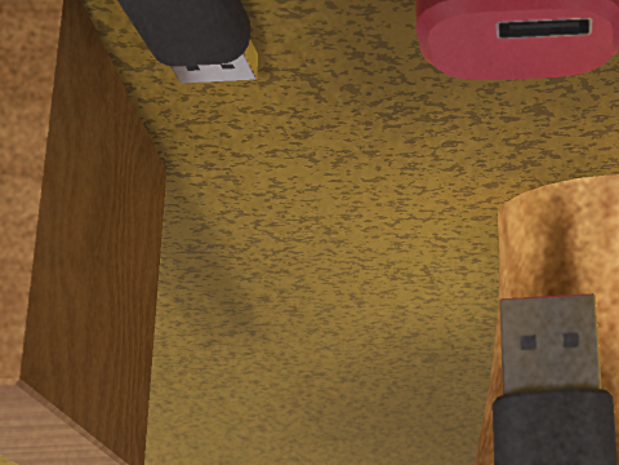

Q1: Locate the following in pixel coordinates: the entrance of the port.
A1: (544, 28)

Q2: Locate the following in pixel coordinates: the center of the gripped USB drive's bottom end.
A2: (547, 300)

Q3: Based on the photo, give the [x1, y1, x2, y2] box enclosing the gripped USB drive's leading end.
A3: [499, 292, 595, 307]

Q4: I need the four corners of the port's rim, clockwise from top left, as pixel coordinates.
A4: (498, 22), (589, 18), (589, 33), (499, 37)

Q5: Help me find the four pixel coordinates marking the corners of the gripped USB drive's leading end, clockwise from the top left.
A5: (499, 298), (595, 292), (594, 301), (500, 307)

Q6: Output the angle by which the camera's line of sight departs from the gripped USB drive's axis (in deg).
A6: 75.8

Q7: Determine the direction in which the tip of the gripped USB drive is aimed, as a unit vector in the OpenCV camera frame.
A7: [-0.06, -0.90, 0.44]

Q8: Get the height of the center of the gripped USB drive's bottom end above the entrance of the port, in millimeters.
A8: 37

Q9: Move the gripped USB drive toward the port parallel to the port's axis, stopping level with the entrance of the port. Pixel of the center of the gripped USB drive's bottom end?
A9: (535, 32)

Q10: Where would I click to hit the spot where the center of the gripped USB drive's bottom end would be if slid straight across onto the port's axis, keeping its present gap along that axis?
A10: (557, 296)

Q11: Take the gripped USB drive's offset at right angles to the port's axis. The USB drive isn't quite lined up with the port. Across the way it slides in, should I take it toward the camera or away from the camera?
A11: toward

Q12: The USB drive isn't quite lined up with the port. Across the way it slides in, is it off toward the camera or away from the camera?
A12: away

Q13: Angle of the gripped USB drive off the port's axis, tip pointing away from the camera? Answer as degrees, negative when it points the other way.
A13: -0.1

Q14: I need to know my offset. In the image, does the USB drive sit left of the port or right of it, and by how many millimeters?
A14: Left of it, 1 mm

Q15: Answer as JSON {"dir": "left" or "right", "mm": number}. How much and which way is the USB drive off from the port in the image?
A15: {"dir": "left", "mm": 1}

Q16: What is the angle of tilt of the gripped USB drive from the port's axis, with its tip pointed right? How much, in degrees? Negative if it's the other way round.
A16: -0.2

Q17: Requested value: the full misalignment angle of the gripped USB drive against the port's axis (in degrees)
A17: 0.2
